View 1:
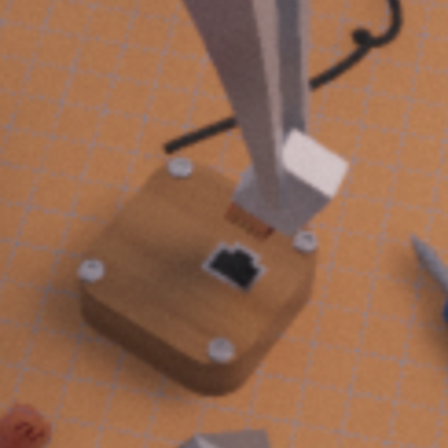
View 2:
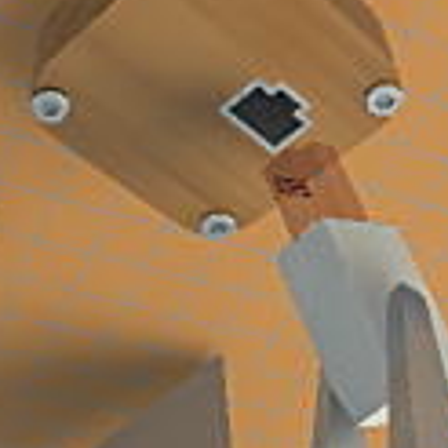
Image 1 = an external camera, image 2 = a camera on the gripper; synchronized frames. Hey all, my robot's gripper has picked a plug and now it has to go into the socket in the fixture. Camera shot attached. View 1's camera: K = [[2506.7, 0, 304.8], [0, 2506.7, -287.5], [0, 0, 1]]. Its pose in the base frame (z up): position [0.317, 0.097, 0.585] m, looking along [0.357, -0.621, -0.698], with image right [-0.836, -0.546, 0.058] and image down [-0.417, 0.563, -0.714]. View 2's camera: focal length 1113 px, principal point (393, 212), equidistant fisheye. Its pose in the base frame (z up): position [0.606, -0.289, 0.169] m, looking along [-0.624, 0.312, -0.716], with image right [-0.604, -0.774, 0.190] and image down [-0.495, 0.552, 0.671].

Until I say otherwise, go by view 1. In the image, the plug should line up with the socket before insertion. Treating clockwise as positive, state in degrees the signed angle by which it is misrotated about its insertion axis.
-11°

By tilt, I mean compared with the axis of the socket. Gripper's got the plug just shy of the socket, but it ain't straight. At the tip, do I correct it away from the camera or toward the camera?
Toward

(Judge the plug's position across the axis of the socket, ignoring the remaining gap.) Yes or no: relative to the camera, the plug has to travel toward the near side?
Yes

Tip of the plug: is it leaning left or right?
Left.

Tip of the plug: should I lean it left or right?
Right.
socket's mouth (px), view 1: (234, 268)
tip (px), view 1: (247, 220)
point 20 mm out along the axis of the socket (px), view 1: (237, 225)
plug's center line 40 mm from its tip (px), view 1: (306, 169)
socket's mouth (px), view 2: (266, 117)
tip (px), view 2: (299, 162)
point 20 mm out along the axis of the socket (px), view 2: (279, 192)
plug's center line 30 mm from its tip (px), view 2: (374, 323)
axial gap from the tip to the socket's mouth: 17 mm
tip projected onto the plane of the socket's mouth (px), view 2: (287, 101)
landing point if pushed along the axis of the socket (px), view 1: (244, 256)
